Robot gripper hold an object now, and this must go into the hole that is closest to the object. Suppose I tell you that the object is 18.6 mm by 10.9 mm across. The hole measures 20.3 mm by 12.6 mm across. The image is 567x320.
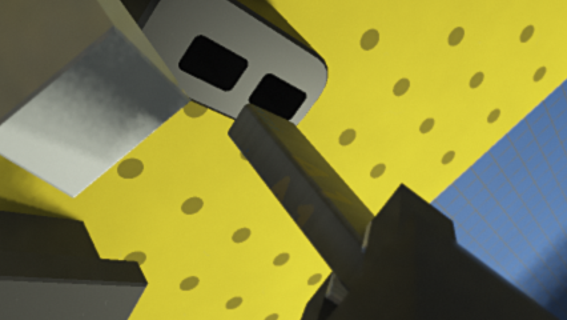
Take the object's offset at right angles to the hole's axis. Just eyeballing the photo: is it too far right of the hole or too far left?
It's too far left.
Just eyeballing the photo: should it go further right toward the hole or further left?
It should go further right.
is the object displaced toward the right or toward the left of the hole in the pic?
toward the left
